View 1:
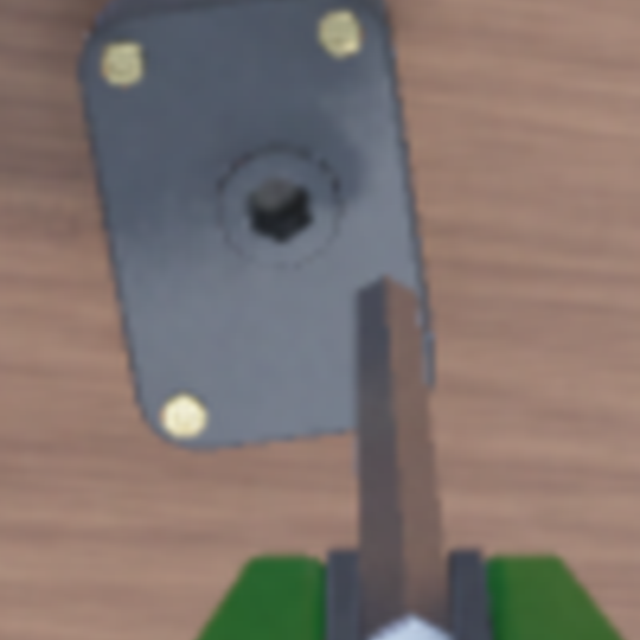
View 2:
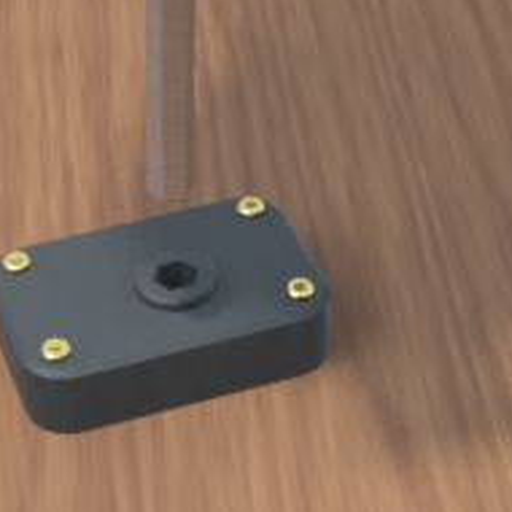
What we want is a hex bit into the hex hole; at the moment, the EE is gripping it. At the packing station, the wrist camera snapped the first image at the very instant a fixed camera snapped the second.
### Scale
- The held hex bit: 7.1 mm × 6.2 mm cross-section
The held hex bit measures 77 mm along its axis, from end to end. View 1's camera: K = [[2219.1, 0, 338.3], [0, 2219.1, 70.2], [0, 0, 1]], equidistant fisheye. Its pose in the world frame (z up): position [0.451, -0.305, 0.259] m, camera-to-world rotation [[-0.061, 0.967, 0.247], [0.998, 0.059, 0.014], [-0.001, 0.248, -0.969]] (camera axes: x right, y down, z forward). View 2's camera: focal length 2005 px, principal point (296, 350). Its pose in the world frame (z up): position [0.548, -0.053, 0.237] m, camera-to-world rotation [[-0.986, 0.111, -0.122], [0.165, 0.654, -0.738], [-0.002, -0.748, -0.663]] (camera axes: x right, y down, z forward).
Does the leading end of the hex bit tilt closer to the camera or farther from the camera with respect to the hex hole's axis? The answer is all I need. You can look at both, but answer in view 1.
Farther
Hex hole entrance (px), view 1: (279, 210)
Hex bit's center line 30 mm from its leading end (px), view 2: (170, 20)
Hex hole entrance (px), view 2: (175, 275)
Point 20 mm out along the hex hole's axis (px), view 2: (170, 177)
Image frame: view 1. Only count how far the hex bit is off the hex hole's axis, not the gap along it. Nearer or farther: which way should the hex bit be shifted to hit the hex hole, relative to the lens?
Nearer
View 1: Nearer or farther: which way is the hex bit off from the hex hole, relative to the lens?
Farther
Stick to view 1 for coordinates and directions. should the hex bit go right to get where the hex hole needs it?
no
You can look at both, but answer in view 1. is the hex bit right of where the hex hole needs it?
yes
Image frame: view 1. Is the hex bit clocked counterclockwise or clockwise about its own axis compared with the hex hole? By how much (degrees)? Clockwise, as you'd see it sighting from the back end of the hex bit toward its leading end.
Clockwise, 8°
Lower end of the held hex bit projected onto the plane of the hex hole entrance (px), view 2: (177, 319)
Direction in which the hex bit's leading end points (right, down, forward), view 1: [0.00, -0.21, 0.98]
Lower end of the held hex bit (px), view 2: (170, 190)
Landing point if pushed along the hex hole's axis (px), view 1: (380, 225)
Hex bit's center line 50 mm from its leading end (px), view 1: (398, 508)
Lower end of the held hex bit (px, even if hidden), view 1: (385, 308)
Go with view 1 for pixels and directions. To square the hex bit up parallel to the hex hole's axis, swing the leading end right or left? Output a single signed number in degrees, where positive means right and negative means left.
0
